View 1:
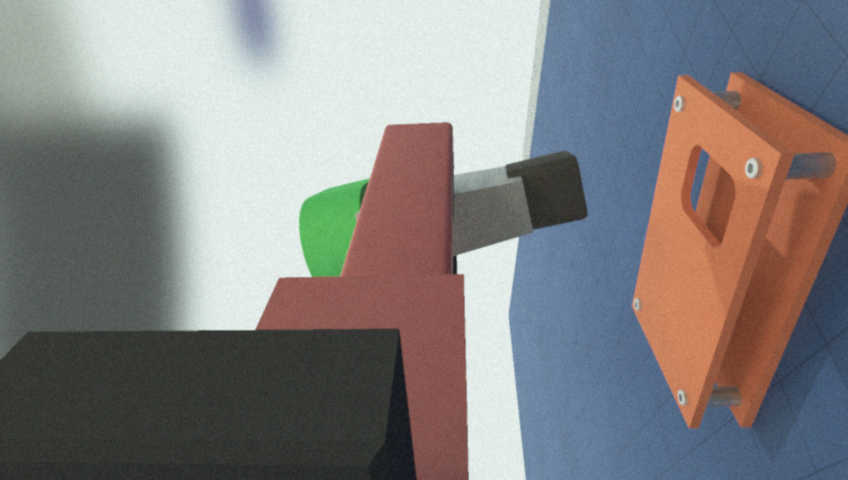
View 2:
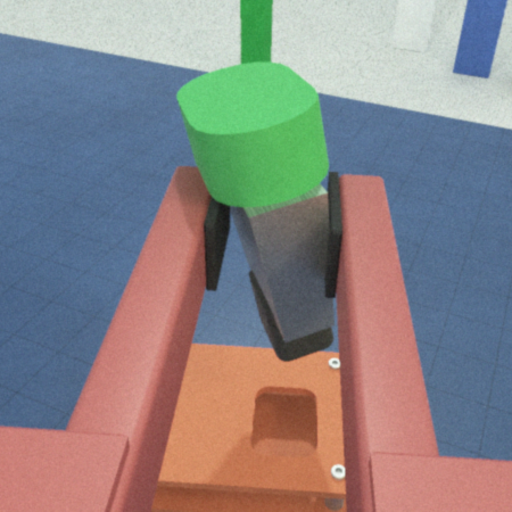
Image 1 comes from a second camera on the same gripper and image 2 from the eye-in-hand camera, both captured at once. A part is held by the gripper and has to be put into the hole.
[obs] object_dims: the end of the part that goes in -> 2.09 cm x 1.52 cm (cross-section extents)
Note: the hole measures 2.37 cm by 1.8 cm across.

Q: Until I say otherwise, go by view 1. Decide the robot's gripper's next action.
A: Swing the part's rear end 10° toward the top of the picture and 7° toward the viewer, pivoting on its tip. Roll it 20° clockwise, as seen from its rear end. Move the part 4 mm toward the bottom of the picture and 5 mm toward the viewer. Then guide it straight in.

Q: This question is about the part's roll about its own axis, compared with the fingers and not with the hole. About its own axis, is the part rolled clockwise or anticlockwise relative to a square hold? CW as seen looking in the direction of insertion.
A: Anticlockwise

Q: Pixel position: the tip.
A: (576, 182)

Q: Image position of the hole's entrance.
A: (705, 195)

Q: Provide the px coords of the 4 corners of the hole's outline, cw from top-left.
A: (693, 139), (739, 183), (718, 255), (678, 203)

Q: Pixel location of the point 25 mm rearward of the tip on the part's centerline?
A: (477, 205)

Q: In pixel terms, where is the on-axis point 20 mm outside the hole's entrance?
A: (618, 198)

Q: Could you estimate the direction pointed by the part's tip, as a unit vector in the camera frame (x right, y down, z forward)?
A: [0.96, -0.21, -0.19]

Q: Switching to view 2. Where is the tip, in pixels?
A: (296, 330)

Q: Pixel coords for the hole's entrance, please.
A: (285, 419)

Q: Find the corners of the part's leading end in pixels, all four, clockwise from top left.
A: (260, 317), (309, 300), (335, 345), (281, 364)

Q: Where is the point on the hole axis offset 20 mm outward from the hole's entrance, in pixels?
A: (288, 370)

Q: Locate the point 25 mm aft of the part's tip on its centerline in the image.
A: (278, 253)

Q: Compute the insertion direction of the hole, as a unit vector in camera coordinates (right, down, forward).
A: [-0.03, 0.82, 0.58]

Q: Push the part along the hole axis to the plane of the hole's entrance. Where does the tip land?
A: (291, 402)

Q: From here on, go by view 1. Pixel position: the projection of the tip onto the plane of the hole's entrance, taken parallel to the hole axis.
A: (695, 177)
